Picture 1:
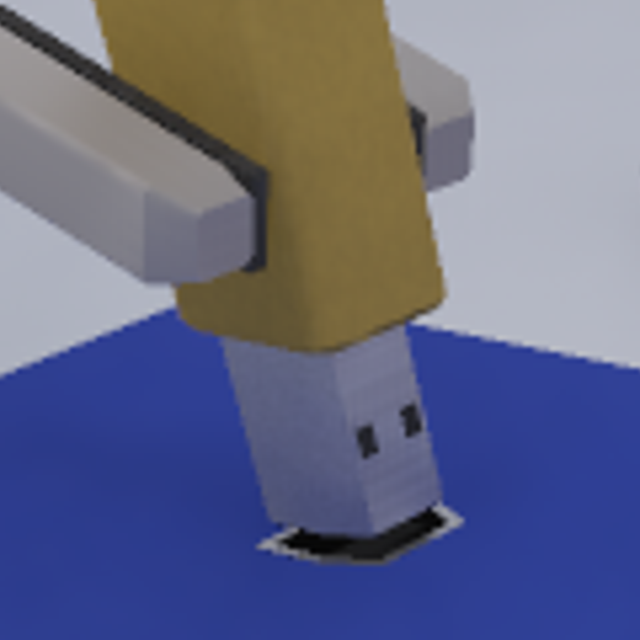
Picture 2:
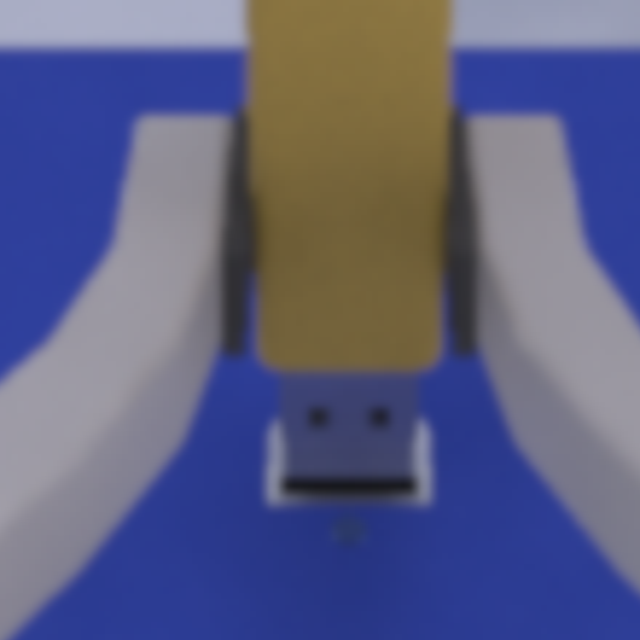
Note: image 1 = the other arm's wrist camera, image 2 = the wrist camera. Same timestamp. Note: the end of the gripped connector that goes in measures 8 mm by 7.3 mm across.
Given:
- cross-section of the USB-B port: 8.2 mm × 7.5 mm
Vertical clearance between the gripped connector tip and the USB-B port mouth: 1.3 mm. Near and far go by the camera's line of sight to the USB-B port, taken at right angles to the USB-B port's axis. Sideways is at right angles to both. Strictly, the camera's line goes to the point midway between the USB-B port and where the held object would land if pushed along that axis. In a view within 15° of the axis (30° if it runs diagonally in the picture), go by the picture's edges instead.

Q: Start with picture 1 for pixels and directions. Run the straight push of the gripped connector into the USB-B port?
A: Yes. It's lined up and straight, so push it straight in.
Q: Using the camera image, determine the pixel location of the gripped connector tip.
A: (365, 510)
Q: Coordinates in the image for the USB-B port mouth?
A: (370, 530)
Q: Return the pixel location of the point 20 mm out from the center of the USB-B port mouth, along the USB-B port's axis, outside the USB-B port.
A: (289, 199)
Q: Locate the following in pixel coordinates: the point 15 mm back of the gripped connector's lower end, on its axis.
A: (305, 264)
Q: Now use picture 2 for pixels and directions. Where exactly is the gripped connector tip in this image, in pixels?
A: (349, 432)
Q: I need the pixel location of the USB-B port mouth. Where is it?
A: (349, 445)
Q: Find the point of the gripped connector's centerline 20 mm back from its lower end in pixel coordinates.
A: (349, 200)
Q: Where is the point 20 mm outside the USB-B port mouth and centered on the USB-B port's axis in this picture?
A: (349, 216)
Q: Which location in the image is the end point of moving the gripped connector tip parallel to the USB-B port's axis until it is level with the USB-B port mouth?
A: (349, 445)
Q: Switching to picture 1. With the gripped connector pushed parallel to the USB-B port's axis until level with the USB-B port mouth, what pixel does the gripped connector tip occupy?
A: (370, 530)
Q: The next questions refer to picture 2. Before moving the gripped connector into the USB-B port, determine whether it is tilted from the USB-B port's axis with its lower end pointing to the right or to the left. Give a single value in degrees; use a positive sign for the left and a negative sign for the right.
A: 0
